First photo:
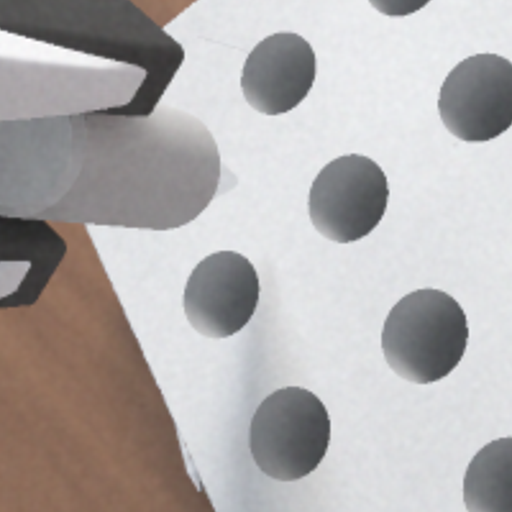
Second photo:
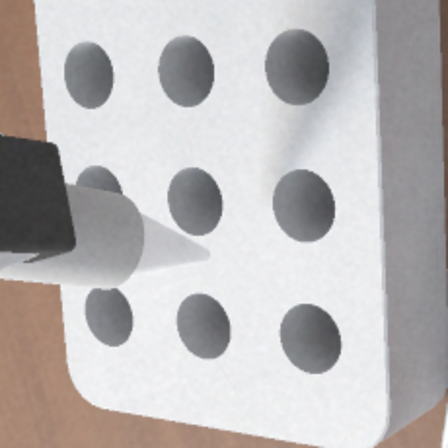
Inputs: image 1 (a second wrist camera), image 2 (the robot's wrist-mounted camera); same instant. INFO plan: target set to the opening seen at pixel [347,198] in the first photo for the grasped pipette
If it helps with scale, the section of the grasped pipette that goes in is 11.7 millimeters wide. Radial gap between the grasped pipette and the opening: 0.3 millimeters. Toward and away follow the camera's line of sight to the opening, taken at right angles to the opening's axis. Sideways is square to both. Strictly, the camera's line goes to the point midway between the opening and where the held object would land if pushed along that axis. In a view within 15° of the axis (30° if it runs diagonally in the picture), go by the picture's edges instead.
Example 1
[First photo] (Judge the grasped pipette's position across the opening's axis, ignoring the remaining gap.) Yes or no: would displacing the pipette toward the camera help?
Yes
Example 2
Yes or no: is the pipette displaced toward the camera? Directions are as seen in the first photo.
No
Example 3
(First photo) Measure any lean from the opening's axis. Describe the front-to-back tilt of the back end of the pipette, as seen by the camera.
Leaning toward the camera
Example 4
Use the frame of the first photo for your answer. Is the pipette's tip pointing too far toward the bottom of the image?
No
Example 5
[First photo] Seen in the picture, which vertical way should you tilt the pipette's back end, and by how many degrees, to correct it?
Up, 4.7°
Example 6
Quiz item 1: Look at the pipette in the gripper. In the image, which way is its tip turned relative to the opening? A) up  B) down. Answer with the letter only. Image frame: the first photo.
A
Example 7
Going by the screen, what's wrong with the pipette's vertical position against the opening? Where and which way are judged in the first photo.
It's low
